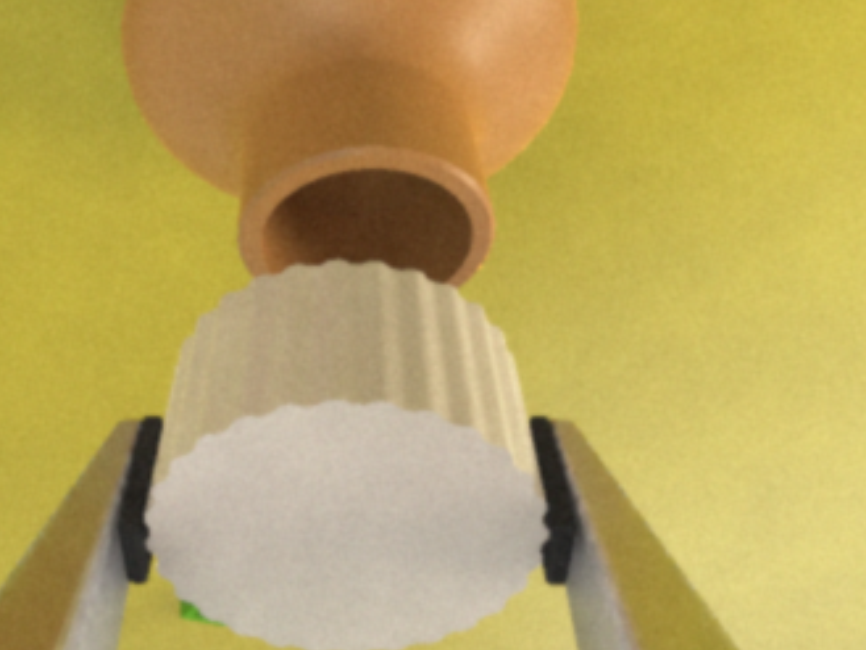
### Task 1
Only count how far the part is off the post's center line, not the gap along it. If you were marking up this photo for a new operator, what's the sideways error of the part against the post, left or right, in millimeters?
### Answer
Left, 4.3 mm

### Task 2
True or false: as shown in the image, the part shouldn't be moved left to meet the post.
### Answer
True

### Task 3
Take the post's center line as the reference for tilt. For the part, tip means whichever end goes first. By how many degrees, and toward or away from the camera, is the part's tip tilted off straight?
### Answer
10 degrees, away from the camera.

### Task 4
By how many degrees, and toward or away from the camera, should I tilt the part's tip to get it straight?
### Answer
10 degrees, toward the camera.

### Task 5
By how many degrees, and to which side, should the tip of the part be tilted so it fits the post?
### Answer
2° to the left

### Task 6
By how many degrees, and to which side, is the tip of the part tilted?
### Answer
2° to the right

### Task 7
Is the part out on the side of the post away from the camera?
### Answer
Yes

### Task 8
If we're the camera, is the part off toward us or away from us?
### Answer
away from us
